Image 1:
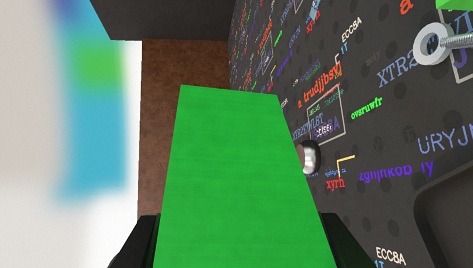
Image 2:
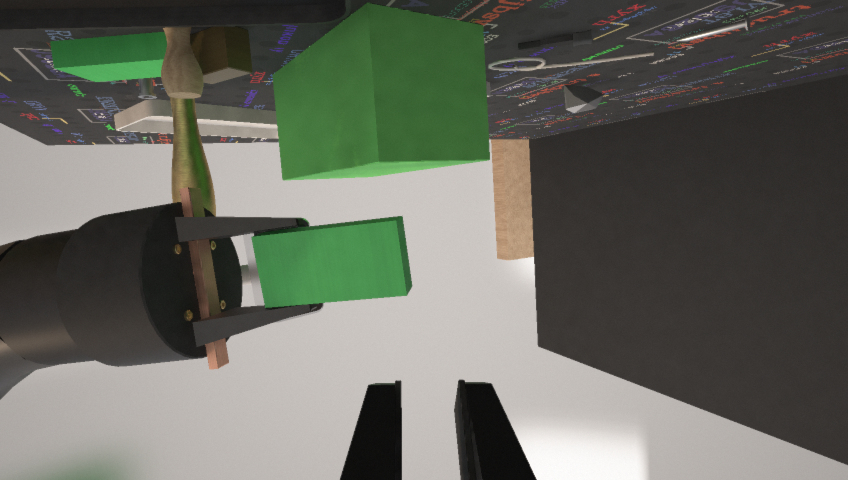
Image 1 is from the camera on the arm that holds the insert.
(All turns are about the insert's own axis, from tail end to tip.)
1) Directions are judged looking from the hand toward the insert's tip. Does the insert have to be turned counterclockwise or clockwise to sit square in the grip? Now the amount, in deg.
counterclockwise, 8 degrees
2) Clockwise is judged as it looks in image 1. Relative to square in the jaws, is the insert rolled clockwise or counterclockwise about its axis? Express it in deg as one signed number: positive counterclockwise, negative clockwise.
-8
